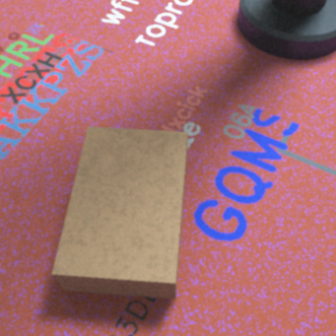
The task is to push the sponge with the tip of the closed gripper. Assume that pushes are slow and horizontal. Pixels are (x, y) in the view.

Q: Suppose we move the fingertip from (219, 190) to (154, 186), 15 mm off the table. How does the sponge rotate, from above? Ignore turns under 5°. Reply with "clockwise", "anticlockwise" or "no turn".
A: anticlockwise
